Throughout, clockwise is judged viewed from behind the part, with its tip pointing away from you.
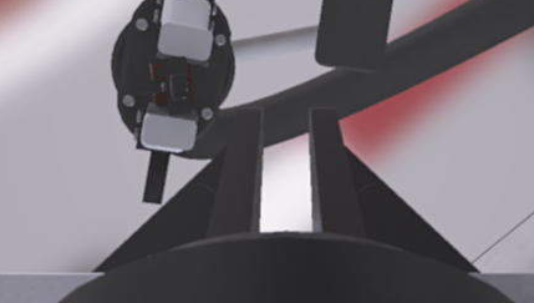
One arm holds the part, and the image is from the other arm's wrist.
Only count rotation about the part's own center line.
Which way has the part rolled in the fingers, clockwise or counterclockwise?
Clockwise

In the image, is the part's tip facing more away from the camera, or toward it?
Toward

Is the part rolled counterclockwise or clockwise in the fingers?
Clockwise
